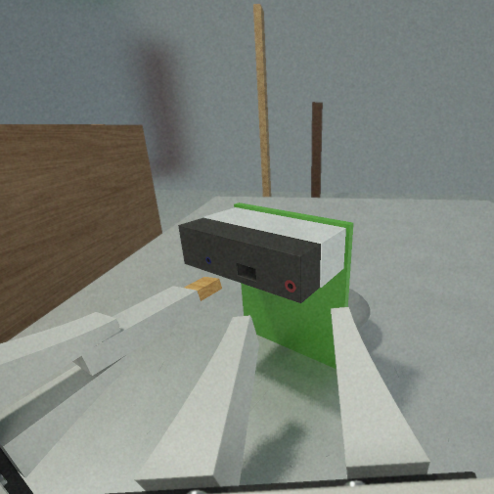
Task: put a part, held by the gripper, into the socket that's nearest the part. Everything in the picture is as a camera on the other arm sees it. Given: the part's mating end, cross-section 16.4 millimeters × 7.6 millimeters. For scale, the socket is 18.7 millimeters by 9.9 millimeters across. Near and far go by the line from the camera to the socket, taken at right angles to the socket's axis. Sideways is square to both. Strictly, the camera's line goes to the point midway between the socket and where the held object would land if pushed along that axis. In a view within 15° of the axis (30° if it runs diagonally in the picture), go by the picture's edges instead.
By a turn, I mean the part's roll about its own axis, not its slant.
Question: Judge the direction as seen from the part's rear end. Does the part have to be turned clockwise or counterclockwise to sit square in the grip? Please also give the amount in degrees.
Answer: clockwise, 7°
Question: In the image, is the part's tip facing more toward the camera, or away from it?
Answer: away
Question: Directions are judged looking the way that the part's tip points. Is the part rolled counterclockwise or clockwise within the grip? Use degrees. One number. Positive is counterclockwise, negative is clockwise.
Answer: 7
